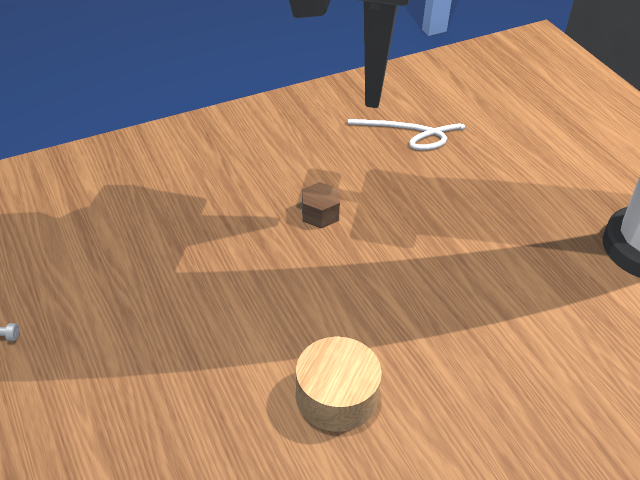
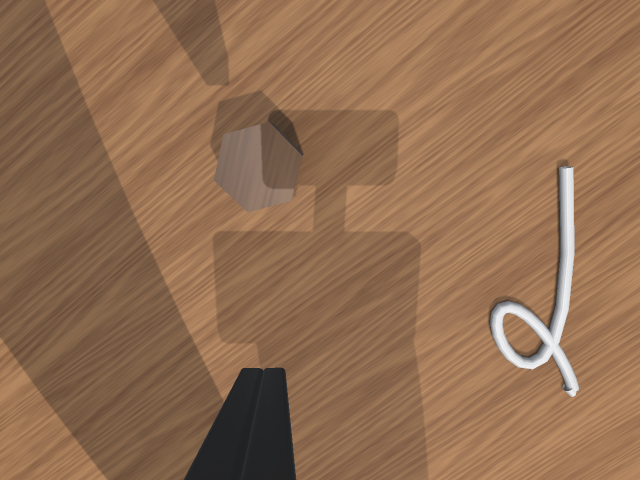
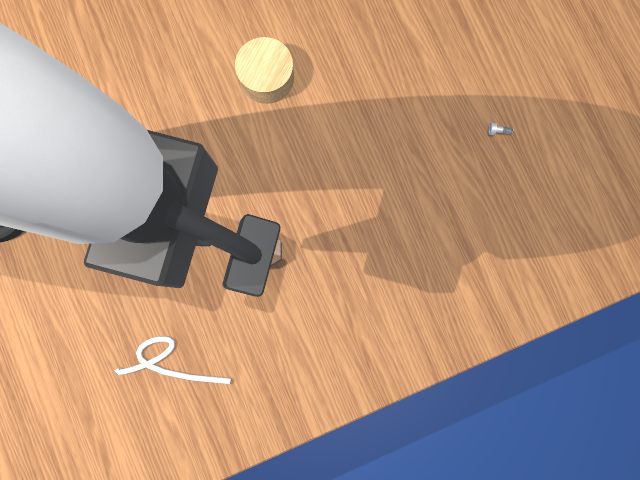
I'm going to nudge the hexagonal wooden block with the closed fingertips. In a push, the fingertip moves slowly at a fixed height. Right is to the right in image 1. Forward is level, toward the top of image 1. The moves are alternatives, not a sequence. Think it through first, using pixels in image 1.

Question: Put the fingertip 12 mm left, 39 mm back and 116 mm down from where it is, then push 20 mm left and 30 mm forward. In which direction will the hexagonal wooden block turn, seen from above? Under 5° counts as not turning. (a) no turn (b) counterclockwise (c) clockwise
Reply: Center of mass: [320, 205]
Path: [353, 225] to [332, 204]
Looking along the push, its line passes 7 mm right of the center of mass.
Pushing on the right turns it counterclockwise.
Answer: b

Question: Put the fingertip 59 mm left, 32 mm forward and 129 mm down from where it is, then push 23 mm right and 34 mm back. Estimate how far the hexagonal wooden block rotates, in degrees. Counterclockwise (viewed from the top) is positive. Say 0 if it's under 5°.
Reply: Center of mass: [320, 205]
Path: [305, 187] to [327, 209]
Looking along the push, its line passes 7 mm left of the center of mass.
Pushing on the left turns it clockwise.
Answer: -43
